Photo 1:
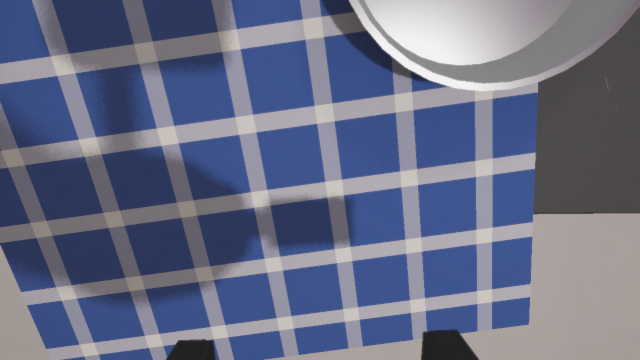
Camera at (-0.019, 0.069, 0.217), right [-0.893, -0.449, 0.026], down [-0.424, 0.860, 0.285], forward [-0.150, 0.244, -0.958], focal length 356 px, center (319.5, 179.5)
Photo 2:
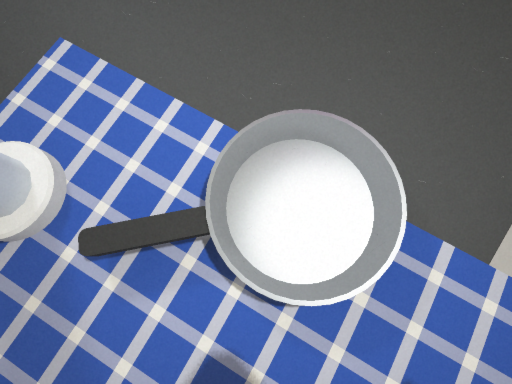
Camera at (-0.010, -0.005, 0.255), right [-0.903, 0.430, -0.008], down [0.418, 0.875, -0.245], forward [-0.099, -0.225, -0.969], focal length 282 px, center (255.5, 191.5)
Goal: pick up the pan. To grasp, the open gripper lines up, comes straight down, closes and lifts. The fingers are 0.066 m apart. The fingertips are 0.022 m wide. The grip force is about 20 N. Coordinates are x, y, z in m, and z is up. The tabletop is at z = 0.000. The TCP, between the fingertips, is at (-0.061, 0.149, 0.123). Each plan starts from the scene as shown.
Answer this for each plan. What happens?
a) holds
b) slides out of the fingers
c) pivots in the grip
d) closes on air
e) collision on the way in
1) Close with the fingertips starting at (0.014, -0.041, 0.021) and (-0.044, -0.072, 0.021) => e
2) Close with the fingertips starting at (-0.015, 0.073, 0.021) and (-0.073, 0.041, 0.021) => e
